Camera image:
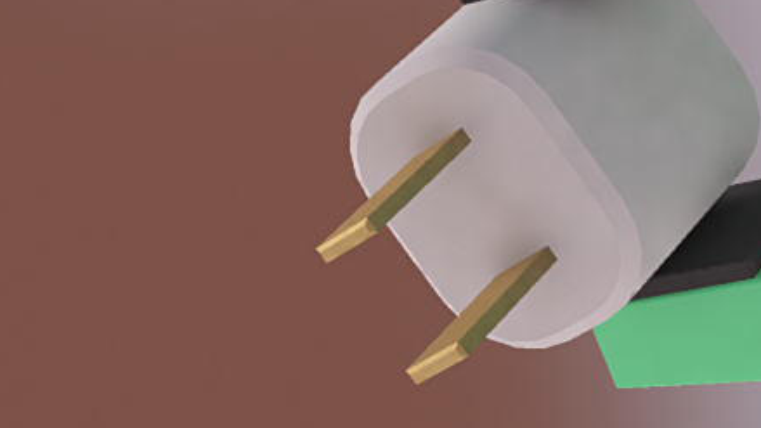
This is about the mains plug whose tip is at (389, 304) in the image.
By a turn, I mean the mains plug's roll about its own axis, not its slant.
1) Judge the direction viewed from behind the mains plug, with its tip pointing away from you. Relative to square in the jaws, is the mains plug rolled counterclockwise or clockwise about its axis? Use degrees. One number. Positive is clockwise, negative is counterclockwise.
16
